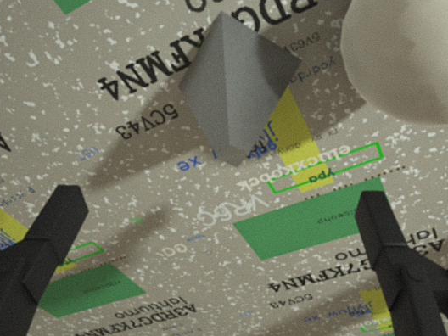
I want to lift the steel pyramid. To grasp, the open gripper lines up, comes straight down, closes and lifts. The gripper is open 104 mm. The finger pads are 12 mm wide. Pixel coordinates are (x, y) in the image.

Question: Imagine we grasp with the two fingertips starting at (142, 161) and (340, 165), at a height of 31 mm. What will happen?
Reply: The fingers miss it, and close on air.
